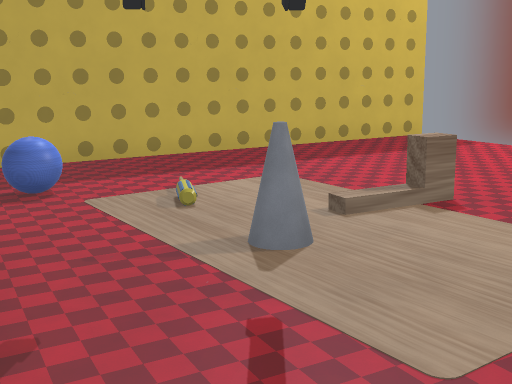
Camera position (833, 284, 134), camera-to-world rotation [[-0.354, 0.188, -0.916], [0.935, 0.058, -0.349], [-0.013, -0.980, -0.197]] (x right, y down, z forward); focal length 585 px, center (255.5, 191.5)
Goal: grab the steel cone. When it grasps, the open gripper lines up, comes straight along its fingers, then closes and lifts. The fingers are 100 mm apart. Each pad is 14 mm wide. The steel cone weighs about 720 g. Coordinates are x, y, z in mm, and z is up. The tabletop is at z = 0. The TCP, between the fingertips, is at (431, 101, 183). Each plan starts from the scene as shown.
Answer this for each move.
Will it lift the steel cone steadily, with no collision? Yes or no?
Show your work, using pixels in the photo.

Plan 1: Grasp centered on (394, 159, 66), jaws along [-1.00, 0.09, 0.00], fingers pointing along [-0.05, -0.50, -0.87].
Open fingertips: (280, 172) and (326, 154)
Their height above the table: 66 mm
Way in: clear.
Between the pads: nothing. They close 6 mm to the side of it.
Answer: No

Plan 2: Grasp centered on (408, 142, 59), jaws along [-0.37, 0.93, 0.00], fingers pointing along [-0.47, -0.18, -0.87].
Open fingertips: (215, 174) and (344, 172)
Their height above the table: 59 mm
Way in: clear.
The fingers overlap it by 1 mm from their tips.
They only catch its edge, so the first finger pushes it aside.
Answer: No
